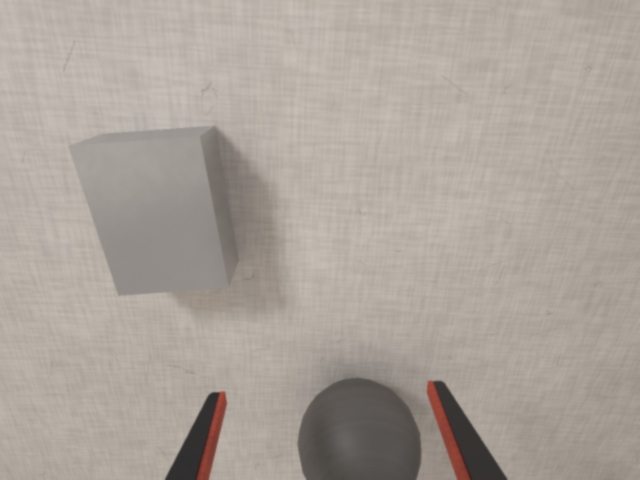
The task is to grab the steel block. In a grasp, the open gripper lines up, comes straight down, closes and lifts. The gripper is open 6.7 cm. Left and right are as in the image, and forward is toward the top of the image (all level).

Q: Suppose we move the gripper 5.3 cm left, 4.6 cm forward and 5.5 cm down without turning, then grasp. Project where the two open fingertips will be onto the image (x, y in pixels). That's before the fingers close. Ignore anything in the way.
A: (111, 211) and (274, 203)

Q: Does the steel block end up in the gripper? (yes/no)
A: yes
